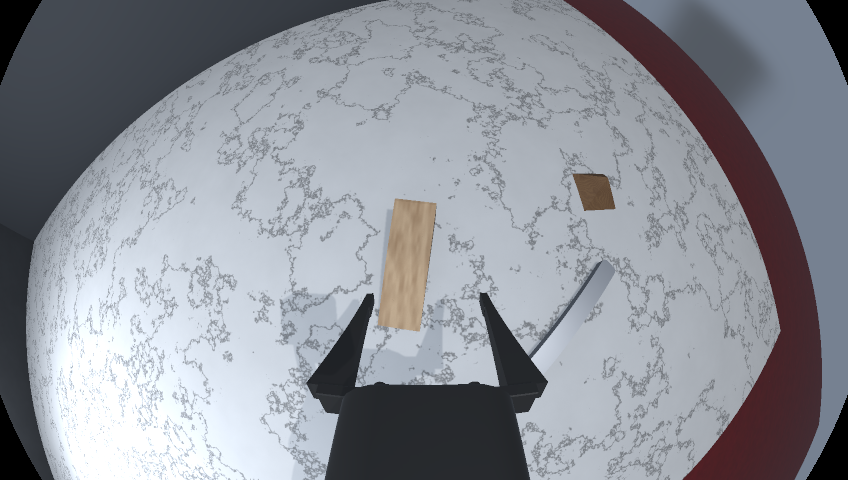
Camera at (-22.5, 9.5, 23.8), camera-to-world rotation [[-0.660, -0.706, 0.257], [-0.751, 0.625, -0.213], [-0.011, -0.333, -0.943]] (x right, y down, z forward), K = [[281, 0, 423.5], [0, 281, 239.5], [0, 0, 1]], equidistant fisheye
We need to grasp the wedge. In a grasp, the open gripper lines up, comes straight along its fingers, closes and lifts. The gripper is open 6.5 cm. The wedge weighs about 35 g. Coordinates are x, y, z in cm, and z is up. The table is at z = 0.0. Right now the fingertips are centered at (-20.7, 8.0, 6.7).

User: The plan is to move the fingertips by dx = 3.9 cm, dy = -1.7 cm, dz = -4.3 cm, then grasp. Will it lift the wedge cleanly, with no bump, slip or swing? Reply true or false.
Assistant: false

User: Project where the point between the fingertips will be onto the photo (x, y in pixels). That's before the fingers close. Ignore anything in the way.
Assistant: (411, 254)

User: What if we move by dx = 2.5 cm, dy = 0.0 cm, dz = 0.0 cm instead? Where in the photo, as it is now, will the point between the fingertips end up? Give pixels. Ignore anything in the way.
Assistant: (400, 268)

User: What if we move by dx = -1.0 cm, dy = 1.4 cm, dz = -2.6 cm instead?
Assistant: (420, 326)

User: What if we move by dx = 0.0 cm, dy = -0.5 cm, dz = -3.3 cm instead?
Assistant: (431, 299)

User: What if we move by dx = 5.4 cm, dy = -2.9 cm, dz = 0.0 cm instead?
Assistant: (405, 208)
